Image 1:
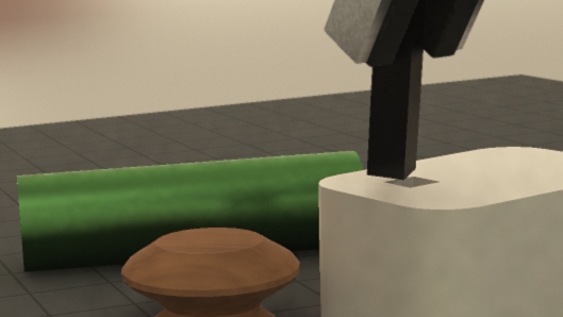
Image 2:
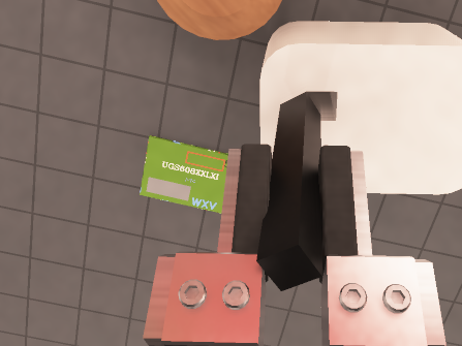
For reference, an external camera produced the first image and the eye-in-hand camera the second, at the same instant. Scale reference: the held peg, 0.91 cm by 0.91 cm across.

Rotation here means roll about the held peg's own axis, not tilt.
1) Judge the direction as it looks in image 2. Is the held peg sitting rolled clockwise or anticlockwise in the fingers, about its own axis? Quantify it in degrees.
Anticlockwise, 31.1°

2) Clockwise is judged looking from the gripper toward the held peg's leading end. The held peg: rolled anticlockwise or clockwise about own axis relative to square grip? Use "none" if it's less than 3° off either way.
Anticlockwise

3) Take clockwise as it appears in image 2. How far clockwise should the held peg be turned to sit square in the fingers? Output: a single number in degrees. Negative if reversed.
+31.1

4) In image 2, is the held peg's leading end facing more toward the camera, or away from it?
Away

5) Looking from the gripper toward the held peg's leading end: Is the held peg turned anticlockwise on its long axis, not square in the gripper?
Yes
